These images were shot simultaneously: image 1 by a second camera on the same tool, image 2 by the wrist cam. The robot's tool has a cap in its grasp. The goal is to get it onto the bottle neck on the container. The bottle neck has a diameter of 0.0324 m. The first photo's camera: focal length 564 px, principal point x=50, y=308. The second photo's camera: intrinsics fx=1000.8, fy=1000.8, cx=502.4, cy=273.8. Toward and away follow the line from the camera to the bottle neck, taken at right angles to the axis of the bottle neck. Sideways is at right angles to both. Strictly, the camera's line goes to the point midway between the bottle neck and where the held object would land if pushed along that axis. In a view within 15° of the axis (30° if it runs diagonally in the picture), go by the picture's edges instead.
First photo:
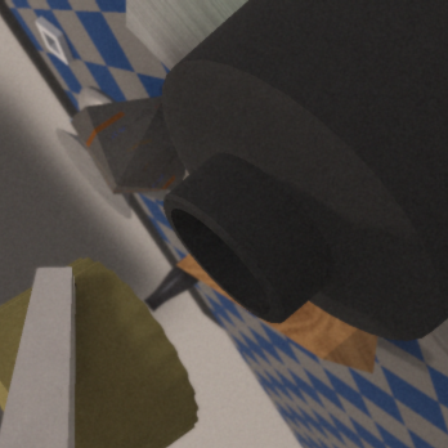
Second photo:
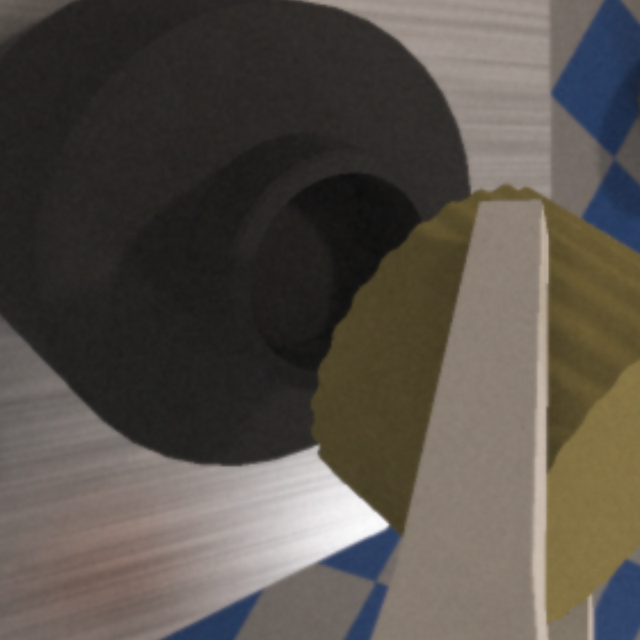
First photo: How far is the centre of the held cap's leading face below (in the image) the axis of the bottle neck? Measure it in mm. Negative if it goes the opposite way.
1.0

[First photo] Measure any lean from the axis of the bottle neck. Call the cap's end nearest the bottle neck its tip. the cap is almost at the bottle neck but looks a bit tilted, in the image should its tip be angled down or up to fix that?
its tip should be angled up.

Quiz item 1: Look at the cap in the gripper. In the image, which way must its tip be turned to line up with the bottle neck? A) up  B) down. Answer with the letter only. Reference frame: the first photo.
A

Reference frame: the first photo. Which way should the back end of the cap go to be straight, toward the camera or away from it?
Away from the camera, by 17°.

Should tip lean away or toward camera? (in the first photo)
toward

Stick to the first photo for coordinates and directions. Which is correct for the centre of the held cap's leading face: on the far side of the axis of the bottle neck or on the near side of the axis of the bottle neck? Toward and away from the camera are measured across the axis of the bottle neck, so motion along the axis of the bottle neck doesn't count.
Near side
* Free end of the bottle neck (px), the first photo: x=218, y=261
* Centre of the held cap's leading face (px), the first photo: x=130, y=344
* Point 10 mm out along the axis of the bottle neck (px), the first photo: x=178, y=296
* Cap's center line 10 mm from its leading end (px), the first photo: x=87, y=372
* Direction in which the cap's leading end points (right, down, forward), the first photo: [0.83, -0.51, 0.22]
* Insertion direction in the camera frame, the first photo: [0.75, -0.66, -0.05]
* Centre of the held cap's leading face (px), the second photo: x=448, y=338
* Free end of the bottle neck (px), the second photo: x=344, y=274
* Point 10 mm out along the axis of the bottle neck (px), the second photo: x=388, y=296
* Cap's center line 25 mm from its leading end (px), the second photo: x=622, y=469
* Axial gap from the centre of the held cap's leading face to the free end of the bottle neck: 23.0 mm
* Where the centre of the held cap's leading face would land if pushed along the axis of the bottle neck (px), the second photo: x=338, y=281
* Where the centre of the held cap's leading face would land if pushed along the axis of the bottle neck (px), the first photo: x=222, y=265

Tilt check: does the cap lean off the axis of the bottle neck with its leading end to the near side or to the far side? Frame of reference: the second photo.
Near side
